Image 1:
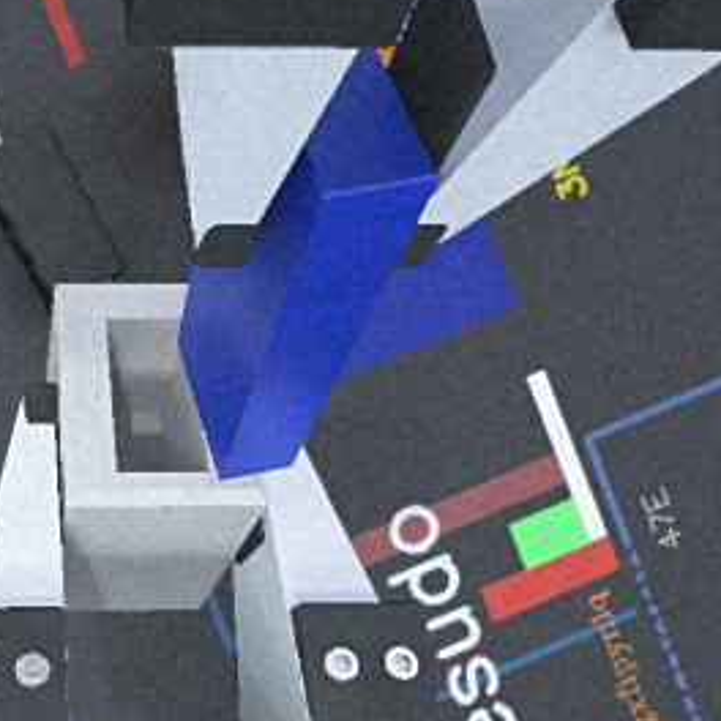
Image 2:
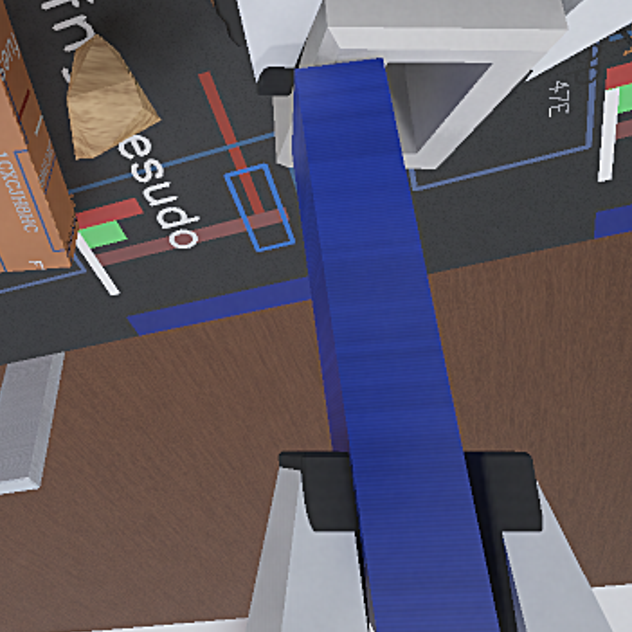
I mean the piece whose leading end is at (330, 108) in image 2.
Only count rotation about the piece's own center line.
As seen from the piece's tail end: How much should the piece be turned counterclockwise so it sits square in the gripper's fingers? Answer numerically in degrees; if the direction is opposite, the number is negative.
-9
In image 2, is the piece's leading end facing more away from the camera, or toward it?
Away
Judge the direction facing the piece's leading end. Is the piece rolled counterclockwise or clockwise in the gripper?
Clockwise
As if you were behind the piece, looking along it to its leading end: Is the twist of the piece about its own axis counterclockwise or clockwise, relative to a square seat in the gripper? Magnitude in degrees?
Counterclockwise, 9 degrees
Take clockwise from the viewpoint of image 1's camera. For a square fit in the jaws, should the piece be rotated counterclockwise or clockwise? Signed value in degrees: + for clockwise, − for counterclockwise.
9
